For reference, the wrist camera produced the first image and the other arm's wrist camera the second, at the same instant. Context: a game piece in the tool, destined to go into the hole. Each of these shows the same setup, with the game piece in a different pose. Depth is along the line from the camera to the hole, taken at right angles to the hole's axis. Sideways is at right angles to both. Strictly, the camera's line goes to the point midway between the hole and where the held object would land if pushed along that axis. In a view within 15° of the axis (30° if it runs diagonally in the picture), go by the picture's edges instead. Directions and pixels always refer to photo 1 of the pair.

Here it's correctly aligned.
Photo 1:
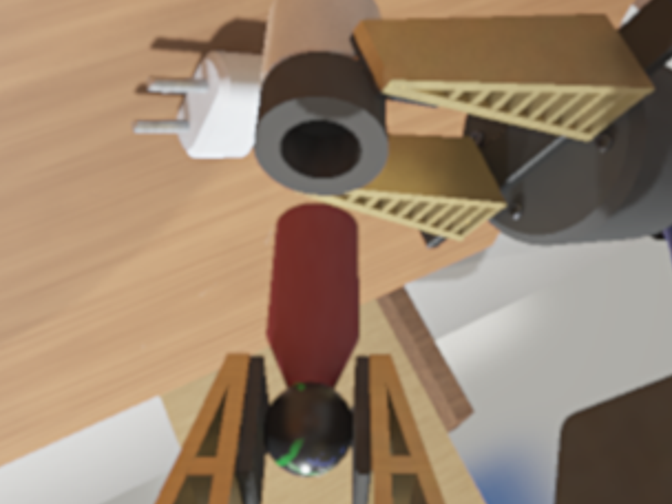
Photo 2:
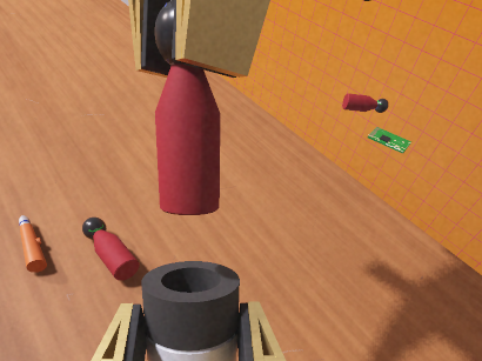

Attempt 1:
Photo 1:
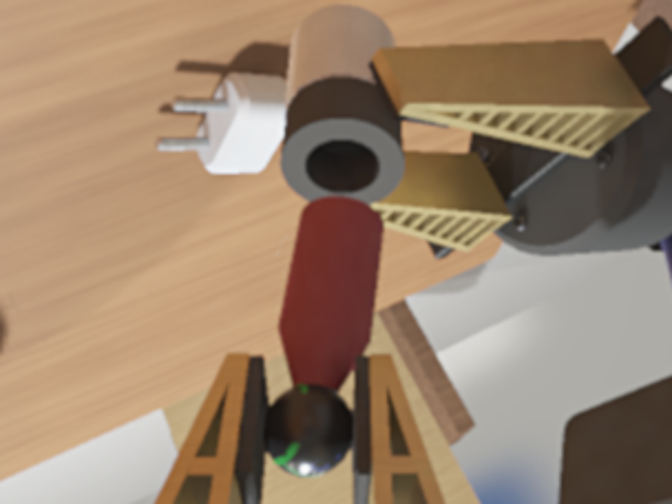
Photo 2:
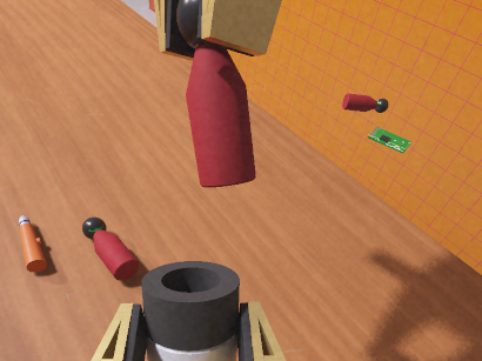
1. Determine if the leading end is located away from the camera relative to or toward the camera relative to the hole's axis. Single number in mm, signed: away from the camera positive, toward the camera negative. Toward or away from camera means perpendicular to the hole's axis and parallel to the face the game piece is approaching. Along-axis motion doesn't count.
-11.9
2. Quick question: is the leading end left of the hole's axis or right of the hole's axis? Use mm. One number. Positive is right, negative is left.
0.2
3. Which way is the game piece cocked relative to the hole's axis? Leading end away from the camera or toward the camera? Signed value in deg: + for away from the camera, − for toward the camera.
-6.1
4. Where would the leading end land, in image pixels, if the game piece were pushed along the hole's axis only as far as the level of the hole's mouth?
[344, 124]

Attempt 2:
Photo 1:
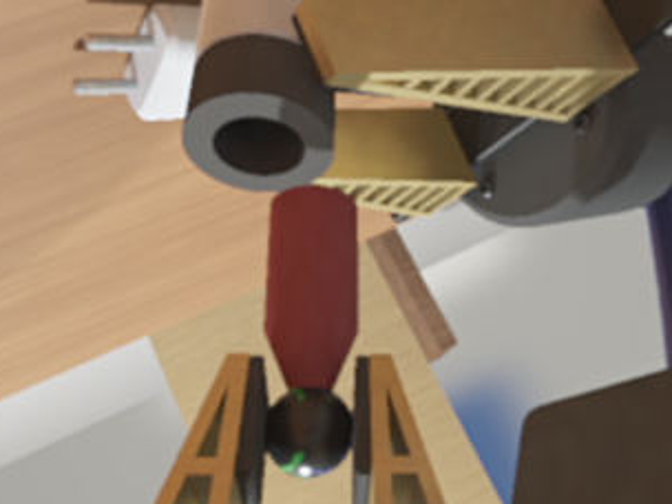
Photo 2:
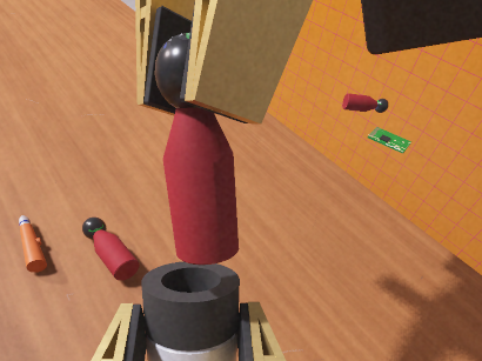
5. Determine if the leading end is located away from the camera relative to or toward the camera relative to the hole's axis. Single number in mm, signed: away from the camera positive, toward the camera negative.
0.2
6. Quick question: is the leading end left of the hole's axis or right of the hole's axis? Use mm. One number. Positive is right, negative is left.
10.1
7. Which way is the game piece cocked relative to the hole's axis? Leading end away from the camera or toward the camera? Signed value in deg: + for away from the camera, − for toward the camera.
-6.4
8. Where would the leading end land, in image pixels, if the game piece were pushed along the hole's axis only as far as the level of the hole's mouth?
[316, 153]

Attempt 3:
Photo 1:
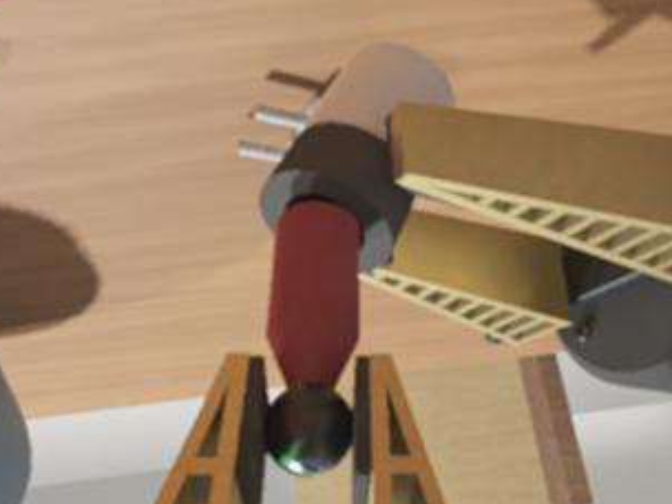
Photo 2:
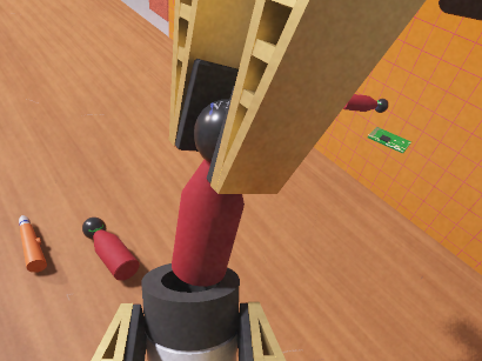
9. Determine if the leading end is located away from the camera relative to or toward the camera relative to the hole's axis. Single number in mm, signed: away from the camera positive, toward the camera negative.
-2.3
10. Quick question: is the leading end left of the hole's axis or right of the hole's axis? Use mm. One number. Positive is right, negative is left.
-0.9
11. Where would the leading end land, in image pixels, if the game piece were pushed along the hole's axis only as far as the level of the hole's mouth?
[323, 217]
